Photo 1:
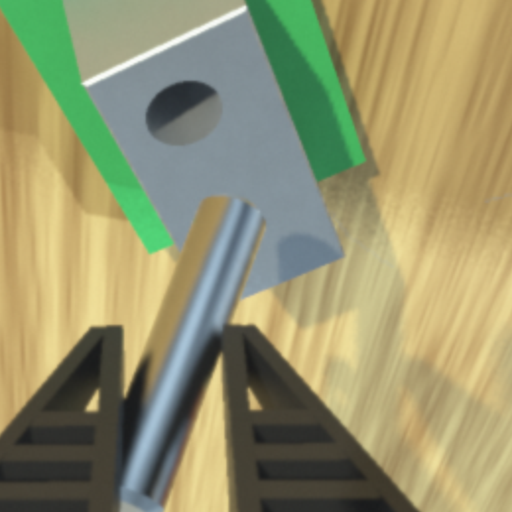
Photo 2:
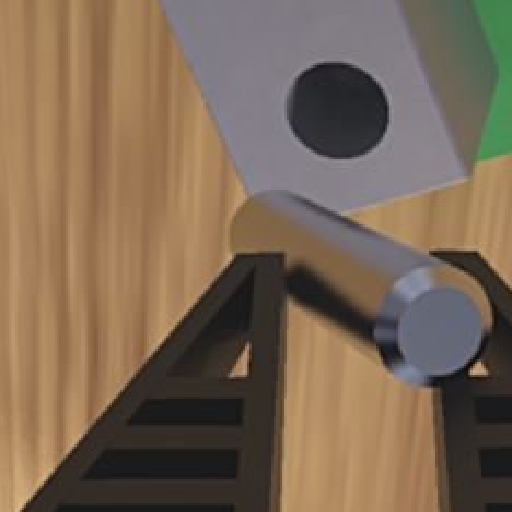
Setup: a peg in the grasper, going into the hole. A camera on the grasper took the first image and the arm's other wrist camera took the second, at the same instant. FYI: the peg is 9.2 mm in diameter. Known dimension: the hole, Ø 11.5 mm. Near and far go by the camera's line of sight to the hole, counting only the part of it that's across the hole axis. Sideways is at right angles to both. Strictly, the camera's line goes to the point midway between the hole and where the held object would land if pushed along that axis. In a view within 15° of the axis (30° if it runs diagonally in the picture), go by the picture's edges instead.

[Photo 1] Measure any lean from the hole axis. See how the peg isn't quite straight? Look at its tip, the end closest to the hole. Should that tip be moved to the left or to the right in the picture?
Left
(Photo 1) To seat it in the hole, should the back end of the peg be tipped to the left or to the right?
right
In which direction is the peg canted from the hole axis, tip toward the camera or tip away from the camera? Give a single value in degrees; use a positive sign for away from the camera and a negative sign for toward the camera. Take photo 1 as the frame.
-9.9
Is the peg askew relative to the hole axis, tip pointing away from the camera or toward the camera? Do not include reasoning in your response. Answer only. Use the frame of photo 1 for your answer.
toward
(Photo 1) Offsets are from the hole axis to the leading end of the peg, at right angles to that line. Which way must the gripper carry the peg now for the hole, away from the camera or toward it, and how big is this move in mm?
Away from the camera, 1.9 mm.
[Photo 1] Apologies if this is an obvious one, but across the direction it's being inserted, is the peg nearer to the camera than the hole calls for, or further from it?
nearer
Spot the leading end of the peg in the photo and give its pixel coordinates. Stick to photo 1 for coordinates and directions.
x=235, y=208
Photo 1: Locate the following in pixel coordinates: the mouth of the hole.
x=184, y=114
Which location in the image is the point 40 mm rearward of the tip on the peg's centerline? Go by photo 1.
x=131, y=488
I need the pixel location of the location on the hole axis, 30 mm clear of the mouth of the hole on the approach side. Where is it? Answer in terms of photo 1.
x=230, y=253
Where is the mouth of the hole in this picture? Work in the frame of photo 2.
x=337, y=111
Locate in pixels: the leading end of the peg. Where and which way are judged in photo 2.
x=270, y=233
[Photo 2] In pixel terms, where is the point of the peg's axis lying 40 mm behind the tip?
x=426, y=323
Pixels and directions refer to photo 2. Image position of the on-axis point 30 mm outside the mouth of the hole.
x=275, y=240
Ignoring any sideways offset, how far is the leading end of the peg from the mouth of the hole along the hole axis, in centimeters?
2.43 cm
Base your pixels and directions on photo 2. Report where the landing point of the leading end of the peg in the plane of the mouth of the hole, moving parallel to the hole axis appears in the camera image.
x=320, y=131
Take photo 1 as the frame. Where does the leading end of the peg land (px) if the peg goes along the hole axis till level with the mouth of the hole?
x=197, y=98
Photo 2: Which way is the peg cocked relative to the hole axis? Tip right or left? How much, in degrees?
left, 19.3 deg
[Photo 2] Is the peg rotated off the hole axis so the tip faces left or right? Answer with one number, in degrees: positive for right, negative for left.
-19.3
